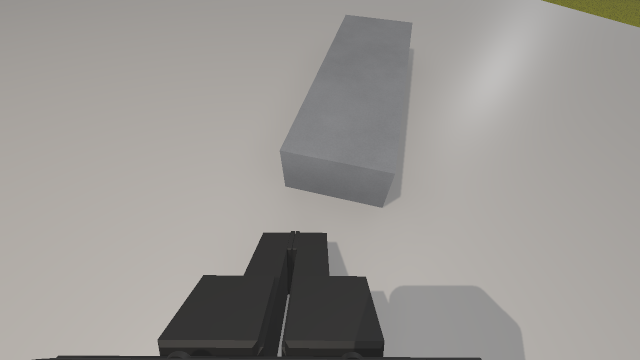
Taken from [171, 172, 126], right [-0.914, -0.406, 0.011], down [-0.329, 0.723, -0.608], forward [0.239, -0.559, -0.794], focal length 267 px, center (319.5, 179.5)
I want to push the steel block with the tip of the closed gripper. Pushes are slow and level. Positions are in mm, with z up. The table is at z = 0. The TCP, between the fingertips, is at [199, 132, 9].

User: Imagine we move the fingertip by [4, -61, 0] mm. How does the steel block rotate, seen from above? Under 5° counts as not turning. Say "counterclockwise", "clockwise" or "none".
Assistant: none
